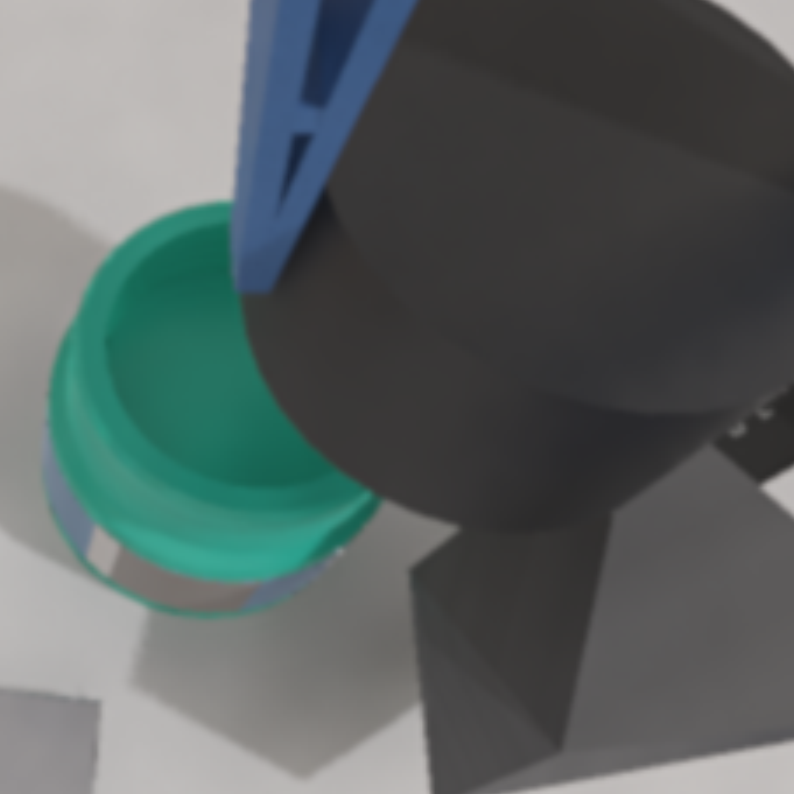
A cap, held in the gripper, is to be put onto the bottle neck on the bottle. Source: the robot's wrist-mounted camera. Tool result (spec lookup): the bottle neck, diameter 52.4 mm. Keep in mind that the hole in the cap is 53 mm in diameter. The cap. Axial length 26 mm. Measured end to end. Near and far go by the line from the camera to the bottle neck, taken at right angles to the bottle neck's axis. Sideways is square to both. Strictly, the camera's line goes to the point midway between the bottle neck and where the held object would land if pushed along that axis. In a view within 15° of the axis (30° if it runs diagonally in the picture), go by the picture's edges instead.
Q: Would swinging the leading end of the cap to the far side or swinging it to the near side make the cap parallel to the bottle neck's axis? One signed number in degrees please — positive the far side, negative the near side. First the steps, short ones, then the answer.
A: If it were straight, the cap would be seen about 39° from end-on
It's seen about 44° from end-on
Its back end leans 44 - 39 = 5° to the far side, so its leading end points to the near side
Answer: 5
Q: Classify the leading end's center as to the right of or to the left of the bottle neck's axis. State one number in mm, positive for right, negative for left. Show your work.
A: Leading end at x=470, y=319, bottle neck at x=253, y=350
Gap along the axis ≈ 24.2 mm
Pushed straight on, it lands at x=395, y=413
Its miss has a component of 154.0 px right
Scale that way ≈ 7.02 px/mm
Offset = 154.0 / 7.02 = 21.9 mm
Answer: 21.9
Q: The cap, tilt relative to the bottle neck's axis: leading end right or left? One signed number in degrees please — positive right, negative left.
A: 0
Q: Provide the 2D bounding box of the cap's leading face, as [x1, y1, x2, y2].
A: [240, 132, 696, 533]
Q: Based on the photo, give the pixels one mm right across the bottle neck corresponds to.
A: 6.9
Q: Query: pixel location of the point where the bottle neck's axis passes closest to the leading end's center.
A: x=301, y=245
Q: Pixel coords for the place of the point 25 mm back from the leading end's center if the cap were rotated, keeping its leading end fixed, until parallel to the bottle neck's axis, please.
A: x=583, y=176
